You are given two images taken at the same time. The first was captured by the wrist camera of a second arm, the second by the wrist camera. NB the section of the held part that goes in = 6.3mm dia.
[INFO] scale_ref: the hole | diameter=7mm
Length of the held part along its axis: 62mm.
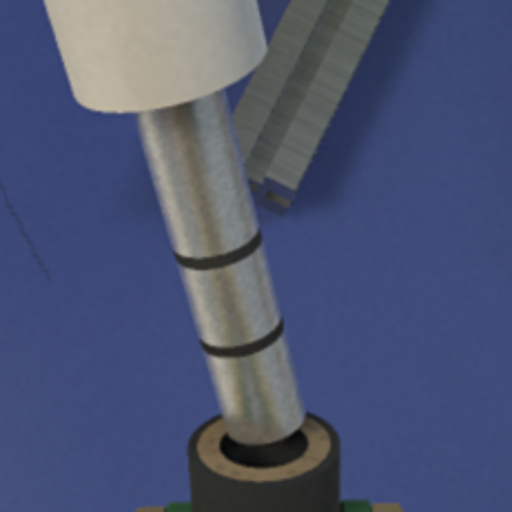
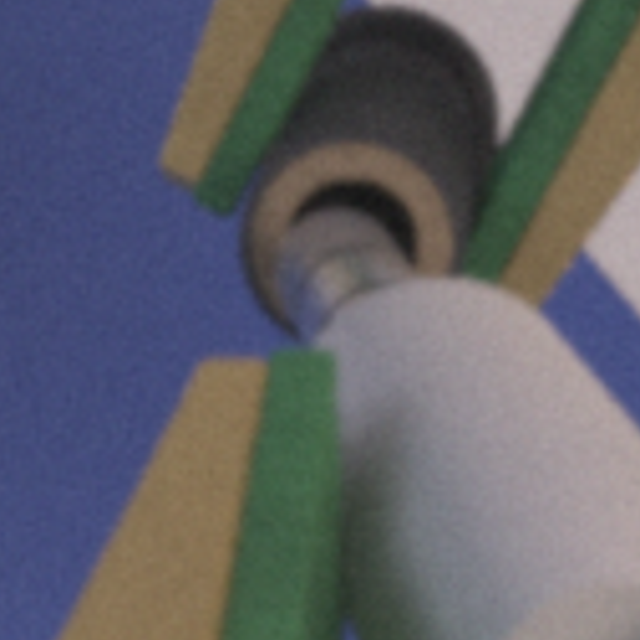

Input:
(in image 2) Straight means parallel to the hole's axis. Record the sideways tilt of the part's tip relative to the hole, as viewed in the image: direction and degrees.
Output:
Left, 12°
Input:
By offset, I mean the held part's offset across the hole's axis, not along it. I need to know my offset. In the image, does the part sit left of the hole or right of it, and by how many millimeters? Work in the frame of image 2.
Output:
Left of it, 1.0 mm
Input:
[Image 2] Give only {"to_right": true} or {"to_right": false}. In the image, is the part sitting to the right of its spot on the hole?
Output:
{"to_right": false}
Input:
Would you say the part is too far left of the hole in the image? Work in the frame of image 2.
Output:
Yes
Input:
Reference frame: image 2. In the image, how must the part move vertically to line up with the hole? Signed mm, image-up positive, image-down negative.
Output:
+1.1 mm
